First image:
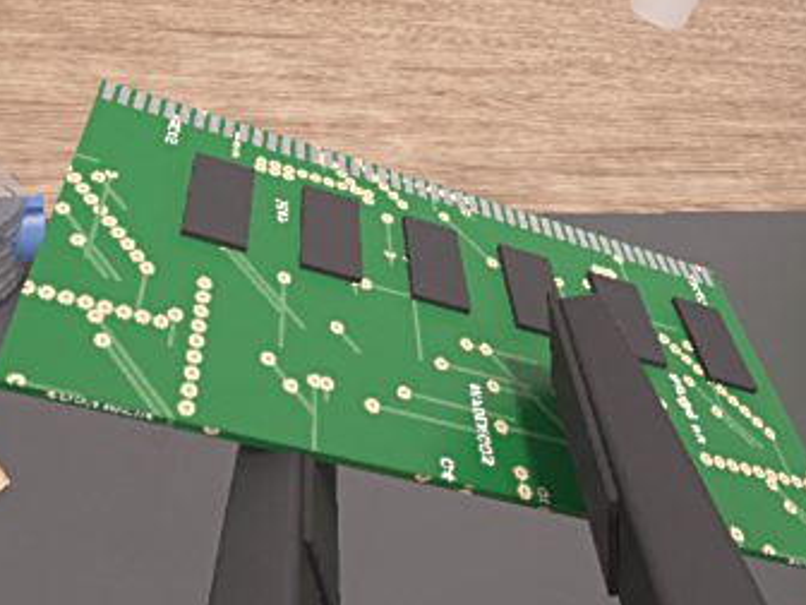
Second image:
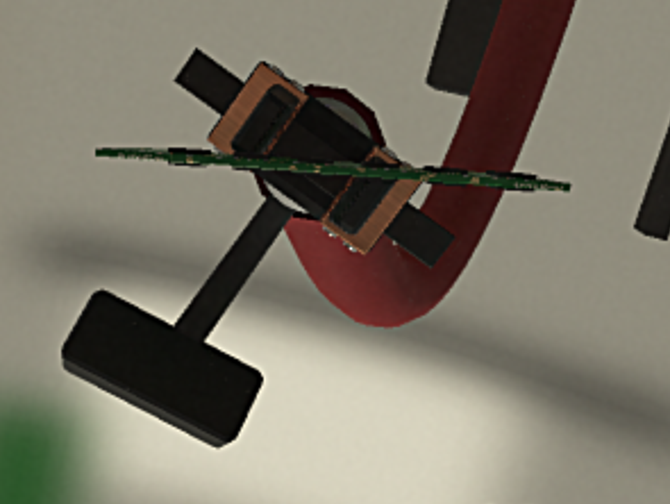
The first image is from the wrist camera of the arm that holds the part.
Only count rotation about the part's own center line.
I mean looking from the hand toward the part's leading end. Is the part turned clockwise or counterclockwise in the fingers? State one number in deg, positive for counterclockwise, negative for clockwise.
-32
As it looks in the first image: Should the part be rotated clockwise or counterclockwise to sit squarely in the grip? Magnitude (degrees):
32° counterclockwise
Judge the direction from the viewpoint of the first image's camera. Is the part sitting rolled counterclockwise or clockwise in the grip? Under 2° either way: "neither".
clockwise
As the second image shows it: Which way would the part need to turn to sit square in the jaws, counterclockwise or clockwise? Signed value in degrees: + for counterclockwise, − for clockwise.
-32
